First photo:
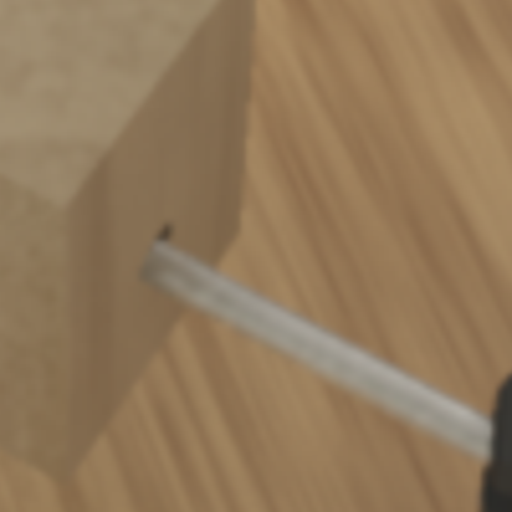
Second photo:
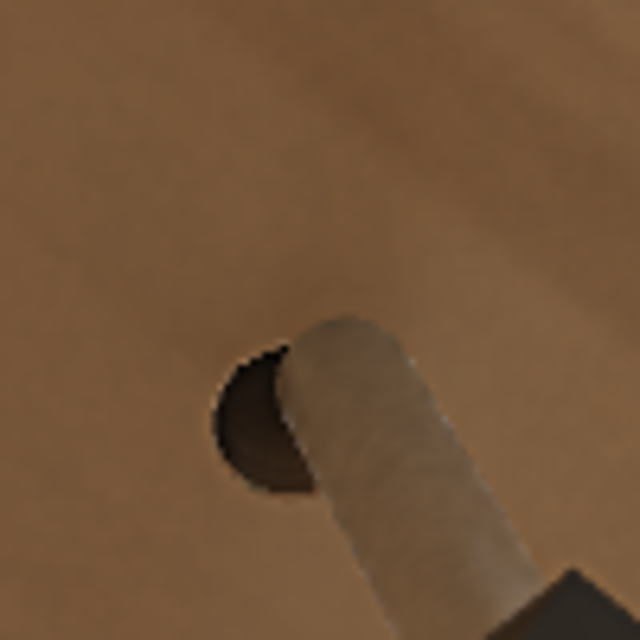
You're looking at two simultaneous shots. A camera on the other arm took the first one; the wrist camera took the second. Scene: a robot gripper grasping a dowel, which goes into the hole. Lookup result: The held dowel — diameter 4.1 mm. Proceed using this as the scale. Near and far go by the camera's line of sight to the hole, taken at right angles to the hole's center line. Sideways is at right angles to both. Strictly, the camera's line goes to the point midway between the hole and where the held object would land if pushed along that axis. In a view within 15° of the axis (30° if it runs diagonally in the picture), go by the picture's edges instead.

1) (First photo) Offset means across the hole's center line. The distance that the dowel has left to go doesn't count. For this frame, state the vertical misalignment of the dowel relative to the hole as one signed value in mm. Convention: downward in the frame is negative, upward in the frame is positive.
-1.5 mm
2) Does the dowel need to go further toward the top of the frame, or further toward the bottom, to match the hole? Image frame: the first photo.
Further toward the top
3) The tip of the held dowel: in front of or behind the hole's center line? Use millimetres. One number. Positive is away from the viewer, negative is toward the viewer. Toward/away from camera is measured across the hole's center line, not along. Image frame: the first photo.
-1.2
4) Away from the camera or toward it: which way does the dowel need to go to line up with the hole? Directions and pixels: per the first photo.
away
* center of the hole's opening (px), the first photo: (160, 246)
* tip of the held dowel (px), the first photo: (151, 260)
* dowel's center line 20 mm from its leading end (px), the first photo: (341, 362)
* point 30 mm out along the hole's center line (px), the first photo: (448, 399)
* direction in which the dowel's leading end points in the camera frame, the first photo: [-0.86, -0.40, 0.31]
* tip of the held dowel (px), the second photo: (344, 383)
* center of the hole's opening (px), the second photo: (294, 422)
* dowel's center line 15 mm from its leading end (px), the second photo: (438, 552)
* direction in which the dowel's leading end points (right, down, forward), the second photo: [-0.28, -0.34, 0.90]
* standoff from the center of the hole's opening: 0.2 mm
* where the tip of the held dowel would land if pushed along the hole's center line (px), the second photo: (343, 381)
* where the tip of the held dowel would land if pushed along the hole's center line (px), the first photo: (149, 259)
